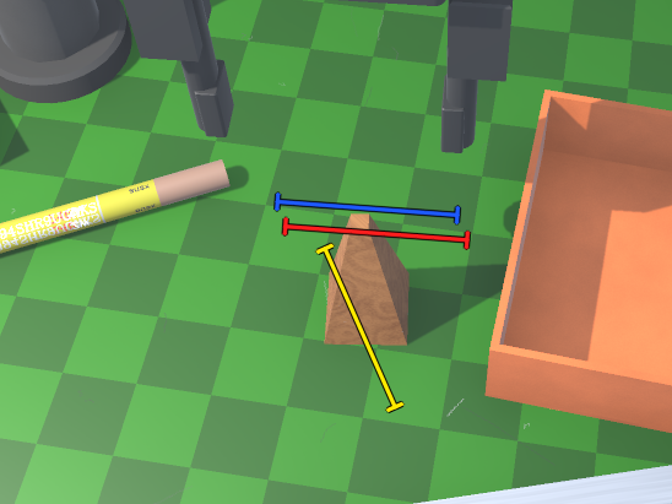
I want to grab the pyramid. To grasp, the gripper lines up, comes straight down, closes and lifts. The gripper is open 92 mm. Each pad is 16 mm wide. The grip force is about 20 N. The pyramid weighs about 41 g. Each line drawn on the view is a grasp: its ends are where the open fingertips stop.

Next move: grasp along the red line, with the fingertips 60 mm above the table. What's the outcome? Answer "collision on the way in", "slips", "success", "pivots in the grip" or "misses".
success
